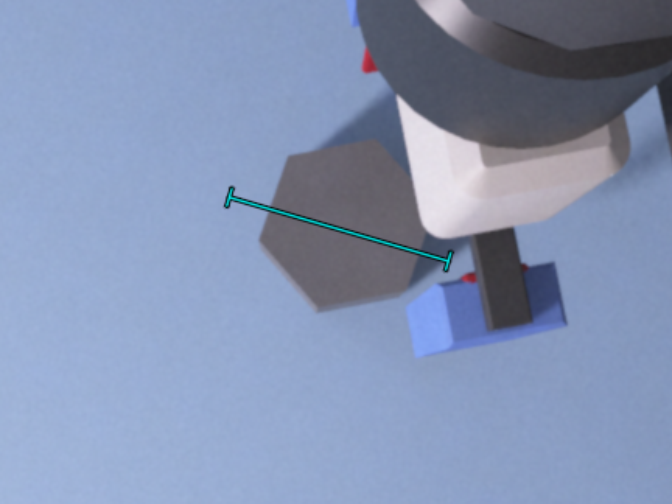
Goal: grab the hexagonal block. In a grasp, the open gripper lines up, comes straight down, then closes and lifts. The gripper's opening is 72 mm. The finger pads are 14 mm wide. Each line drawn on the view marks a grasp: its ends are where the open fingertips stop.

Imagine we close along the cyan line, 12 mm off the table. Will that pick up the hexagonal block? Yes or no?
Yes
